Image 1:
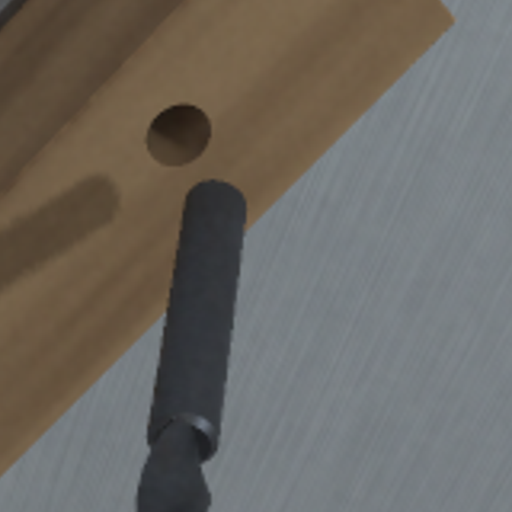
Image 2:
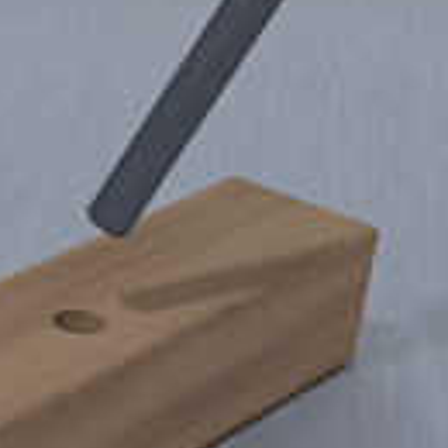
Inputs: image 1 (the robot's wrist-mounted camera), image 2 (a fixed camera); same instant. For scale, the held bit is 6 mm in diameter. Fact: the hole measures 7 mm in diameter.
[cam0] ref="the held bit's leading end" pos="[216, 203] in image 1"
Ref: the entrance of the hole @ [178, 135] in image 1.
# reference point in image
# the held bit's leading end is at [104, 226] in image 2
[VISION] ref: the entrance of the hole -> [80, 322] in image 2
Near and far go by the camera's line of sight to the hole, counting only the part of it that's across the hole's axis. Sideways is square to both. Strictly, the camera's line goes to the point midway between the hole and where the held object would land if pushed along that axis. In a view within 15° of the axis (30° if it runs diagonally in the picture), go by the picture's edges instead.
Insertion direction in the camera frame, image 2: [-0.04, 0.87, 0.48]

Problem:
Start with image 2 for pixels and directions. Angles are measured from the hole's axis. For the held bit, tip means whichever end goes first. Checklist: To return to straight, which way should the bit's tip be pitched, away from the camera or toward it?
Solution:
The tip should be pitched 9° away from the camera.
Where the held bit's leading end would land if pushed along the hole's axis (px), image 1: [166, 133]
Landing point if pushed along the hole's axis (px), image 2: [91, 324]
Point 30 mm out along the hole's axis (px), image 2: [109, 98]
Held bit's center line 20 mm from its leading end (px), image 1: [197, 333]
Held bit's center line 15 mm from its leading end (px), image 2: [172, 123]

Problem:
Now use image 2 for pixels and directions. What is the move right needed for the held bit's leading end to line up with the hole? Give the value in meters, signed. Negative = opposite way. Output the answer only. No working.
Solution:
-0.0014

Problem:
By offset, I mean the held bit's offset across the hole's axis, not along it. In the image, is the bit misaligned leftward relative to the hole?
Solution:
No

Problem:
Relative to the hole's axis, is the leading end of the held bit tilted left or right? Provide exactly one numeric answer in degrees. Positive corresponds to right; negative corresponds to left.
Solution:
-25

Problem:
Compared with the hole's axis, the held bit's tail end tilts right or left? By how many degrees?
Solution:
25° right
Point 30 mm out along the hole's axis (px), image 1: [298, 300]

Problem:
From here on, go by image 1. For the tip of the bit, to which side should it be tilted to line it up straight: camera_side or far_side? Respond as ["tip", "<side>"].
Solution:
["tip", "camera_side"]

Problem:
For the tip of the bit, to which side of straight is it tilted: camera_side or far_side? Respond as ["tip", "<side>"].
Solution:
["tip", "far_side"]
